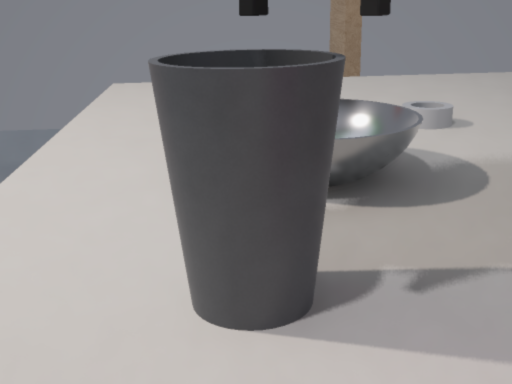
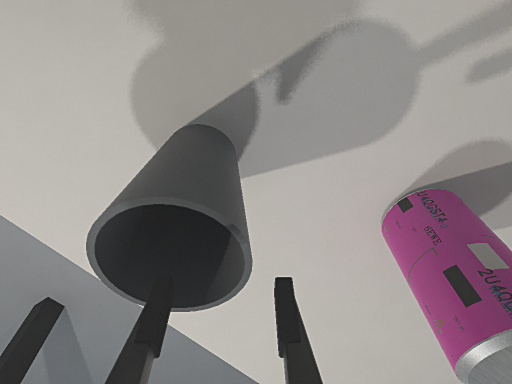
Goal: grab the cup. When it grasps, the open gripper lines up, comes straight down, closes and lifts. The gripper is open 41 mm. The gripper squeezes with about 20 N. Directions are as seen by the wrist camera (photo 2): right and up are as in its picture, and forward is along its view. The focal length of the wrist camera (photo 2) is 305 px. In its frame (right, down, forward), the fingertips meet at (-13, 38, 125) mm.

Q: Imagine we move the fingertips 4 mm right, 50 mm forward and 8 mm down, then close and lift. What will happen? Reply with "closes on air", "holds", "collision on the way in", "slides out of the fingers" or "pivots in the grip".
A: collision on the way in
